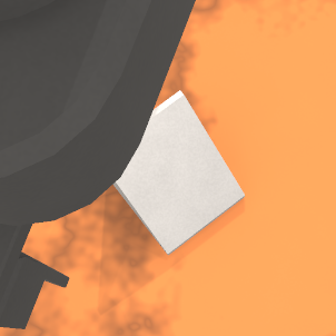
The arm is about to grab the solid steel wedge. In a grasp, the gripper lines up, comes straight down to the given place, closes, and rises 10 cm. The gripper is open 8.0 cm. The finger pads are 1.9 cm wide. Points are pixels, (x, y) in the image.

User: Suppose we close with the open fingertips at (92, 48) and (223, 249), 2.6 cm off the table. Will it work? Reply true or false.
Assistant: false
